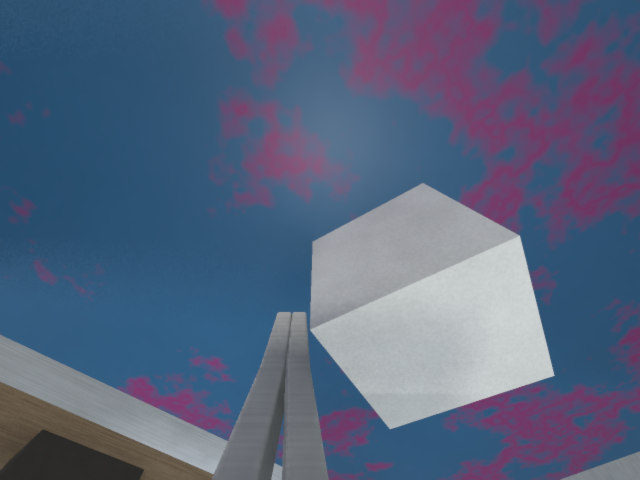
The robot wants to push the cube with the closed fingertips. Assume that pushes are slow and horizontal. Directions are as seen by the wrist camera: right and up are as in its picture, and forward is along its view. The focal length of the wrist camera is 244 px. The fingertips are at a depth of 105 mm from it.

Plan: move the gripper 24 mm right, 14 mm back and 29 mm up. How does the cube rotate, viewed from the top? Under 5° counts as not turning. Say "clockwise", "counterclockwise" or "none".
clockwise
